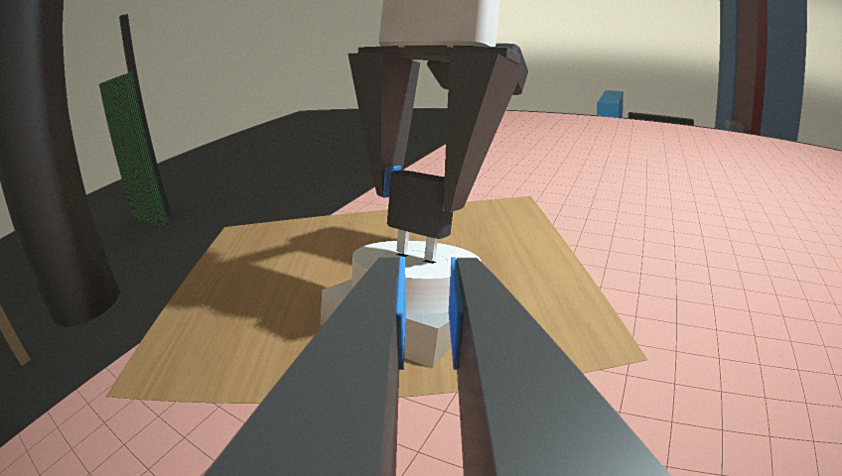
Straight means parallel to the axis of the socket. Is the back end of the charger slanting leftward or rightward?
It slants rightward.
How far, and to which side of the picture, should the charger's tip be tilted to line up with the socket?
2° to the right
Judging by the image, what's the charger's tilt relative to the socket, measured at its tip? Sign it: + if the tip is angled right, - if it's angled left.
-2°
